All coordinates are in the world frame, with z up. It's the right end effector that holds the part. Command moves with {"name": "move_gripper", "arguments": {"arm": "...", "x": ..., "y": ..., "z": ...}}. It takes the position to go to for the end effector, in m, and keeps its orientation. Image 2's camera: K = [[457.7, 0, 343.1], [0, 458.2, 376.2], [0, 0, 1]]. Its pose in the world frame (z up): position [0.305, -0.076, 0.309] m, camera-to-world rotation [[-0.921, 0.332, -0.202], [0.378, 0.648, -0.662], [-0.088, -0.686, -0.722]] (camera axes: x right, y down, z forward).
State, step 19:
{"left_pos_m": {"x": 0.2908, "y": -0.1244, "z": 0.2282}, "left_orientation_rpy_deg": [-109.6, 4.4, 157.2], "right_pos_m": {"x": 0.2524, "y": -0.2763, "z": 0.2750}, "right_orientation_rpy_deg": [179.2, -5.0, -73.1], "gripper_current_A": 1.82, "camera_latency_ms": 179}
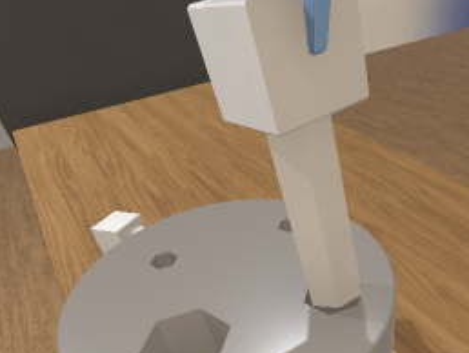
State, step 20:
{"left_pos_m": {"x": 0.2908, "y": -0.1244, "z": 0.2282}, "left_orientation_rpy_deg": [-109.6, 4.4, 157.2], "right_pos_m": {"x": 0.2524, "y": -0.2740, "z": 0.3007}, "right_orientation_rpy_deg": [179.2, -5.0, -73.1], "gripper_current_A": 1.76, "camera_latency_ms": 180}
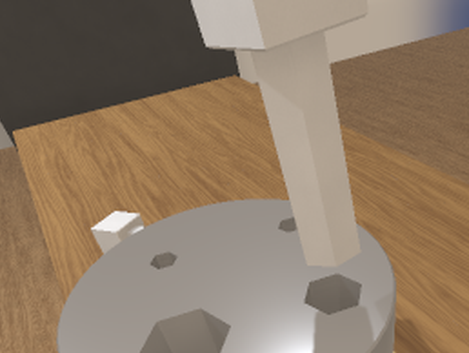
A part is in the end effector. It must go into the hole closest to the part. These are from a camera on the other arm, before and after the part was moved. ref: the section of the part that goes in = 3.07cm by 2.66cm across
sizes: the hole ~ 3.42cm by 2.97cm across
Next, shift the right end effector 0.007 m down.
{"name": "move_gripper", "arguments": {"arm": "right", "x": 0.2524, "y": -0.2740, "z": 0.2937}}
